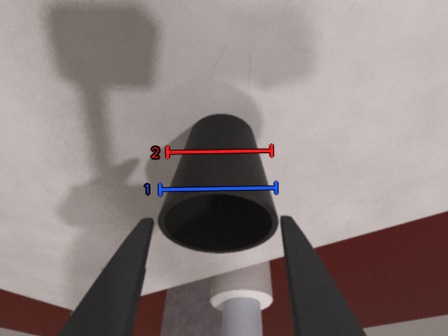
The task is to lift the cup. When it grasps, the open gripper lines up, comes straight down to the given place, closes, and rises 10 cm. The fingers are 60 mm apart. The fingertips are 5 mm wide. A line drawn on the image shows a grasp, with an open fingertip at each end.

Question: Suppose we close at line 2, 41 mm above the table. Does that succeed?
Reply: No
